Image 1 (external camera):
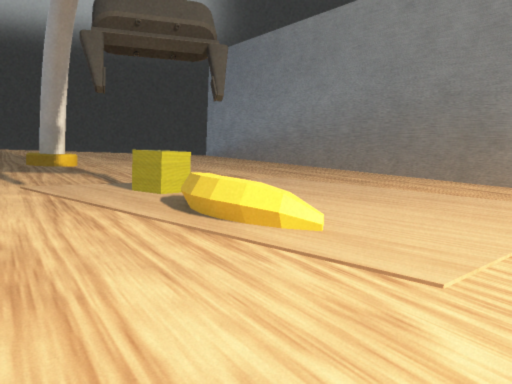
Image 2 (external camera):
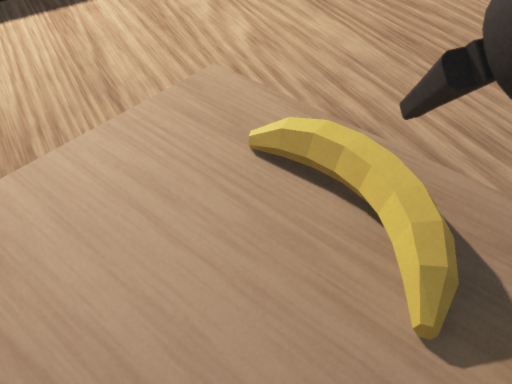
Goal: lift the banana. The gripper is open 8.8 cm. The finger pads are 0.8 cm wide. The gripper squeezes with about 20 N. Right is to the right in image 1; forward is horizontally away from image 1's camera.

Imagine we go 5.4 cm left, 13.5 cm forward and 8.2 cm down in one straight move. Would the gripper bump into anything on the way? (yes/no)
yes
